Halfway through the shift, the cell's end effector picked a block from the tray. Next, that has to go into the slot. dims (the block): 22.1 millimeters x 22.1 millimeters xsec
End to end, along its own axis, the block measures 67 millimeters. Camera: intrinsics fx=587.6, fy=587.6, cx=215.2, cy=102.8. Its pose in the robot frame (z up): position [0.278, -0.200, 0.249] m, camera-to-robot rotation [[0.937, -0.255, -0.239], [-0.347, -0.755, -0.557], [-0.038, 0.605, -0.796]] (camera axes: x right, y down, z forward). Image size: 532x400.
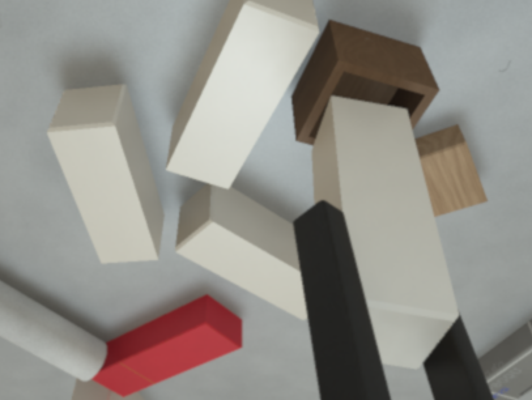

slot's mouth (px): (365, 116)
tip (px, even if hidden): (357, 128)
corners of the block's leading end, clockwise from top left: (333, 96), (401, 108), (379, 157), (315, 146)
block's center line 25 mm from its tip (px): (366, 190)
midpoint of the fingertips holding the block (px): (372, 252)
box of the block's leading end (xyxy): [315, 96, 401, 157]
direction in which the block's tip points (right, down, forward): [0.09, -0.62, 0.78]
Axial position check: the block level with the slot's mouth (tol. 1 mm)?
yes
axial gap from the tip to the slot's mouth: 0.1 cm
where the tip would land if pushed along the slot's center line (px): (356, 126)
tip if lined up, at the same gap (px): (365, 118)
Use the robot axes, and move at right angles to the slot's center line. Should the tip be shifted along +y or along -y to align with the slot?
+y
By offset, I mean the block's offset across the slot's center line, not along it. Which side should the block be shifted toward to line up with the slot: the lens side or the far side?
the lens side
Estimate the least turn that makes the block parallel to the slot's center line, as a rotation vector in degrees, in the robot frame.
[0, 3, 0]
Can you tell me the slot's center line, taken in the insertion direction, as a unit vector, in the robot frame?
[0.00, 0.00, -1.00]
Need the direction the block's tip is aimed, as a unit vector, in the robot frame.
[0.06, 0.01, -1.00]
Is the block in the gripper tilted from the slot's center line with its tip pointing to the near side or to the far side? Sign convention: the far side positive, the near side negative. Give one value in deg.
-1
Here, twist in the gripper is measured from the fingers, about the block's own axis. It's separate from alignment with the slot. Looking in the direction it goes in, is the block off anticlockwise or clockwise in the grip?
anticlockwise
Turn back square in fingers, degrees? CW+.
+31°
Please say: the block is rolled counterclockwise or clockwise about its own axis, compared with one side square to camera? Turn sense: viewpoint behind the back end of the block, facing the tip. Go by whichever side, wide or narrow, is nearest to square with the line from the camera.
clockwise
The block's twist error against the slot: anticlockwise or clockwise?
The twist error is anticlockwise.
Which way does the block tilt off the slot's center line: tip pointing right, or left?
right
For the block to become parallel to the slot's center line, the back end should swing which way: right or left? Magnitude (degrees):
3° right
